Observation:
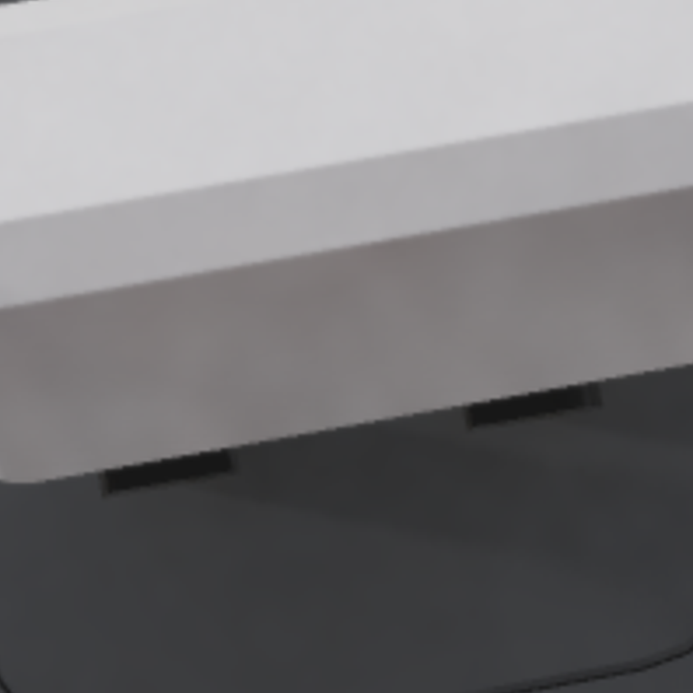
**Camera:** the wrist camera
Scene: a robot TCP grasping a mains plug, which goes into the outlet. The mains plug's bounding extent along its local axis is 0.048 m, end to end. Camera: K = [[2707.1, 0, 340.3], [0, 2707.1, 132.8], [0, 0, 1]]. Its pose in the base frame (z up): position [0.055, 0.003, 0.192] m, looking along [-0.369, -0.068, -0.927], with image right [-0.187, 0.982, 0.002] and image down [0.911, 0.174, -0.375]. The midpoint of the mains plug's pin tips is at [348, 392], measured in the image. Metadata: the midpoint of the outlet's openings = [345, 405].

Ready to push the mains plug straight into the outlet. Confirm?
Yes. It's lined up and straight, so slide it straight in.
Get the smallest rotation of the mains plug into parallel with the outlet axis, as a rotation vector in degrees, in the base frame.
[0, 0, 0]
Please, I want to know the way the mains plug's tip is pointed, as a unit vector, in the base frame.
[0.00, 0.00, -1.00]
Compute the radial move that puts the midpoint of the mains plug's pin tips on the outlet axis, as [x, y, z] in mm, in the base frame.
[0.5, -0.1, 0.0]
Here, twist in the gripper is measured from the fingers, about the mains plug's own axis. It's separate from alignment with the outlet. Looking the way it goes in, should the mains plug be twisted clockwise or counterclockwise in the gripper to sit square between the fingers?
It should be twisted clockwise in the gripper.
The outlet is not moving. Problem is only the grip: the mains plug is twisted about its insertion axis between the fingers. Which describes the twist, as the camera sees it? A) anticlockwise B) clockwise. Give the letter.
A
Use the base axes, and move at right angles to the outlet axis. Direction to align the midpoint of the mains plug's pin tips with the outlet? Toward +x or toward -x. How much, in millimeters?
0.5 mm +x
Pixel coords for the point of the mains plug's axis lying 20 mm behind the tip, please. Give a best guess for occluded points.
[349, 283]
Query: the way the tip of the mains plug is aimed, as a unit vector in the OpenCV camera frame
[0.00, 0.38, 0.93]
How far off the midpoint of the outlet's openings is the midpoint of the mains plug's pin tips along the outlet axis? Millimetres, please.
1.2 mm
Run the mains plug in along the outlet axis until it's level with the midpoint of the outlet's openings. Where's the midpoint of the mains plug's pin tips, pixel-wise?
[348, 398]
